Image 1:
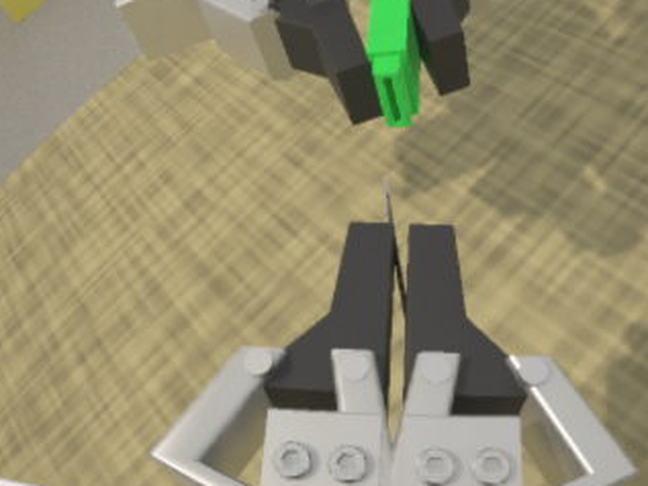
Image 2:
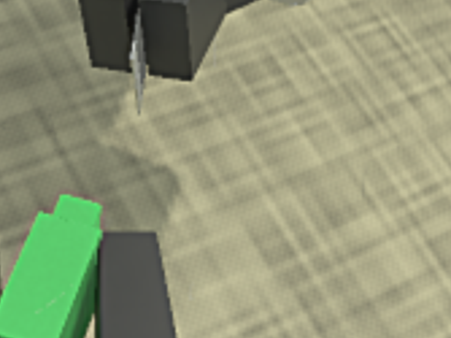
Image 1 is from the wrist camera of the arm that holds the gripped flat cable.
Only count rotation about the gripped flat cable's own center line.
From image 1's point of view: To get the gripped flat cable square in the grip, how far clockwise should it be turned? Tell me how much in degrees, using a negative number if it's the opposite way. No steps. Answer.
1.3
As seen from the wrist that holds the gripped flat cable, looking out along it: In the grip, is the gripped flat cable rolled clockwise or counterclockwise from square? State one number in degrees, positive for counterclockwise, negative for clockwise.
1.3
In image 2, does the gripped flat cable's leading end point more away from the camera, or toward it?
toward
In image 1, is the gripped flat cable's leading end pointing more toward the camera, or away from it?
away
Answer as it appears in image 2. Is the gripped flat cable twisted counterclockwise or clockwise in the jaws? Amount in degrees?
clockwise, 1.3 degrees
